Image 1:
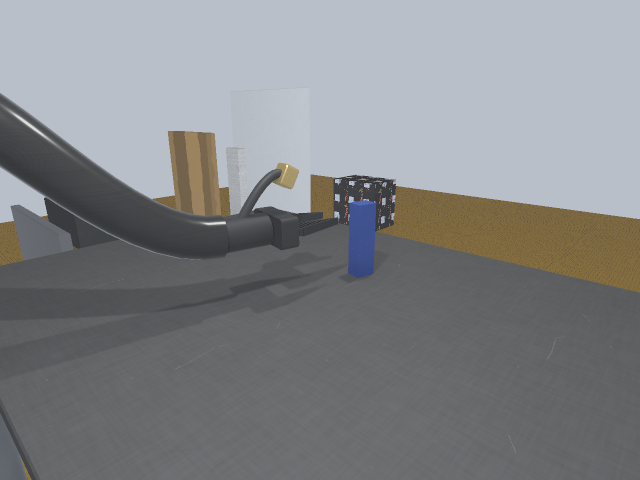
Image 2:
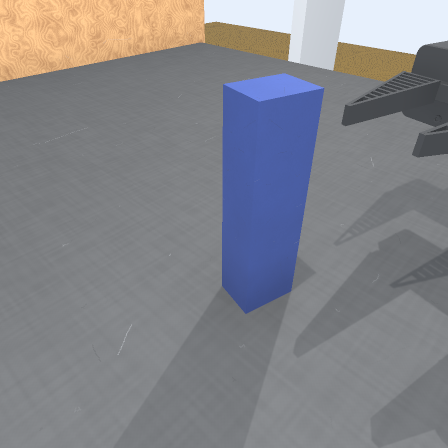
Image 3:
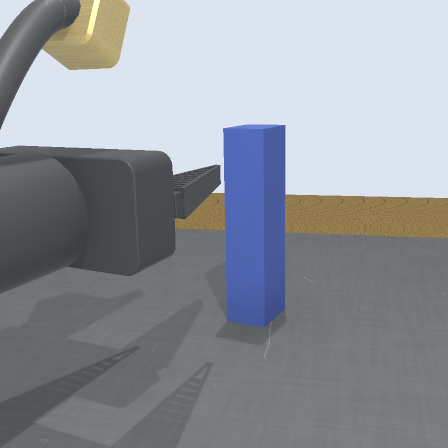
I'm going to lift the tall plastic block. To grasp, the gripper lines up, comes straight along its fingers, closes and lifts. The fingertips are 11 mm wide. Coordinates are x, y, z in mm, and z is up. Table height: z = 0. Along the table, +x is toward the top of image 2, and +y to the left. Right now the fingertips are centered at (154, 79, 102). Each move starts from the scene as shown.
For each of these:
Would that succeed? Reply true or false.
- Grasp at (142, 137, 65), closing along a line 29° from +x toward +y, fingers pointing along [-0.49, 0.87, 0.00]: true
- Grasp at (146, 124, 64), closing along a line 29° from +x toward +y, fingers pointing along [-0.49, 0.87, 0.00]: true
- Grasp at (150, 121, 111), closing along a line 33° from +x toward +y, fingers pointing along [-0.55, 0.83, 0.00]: true
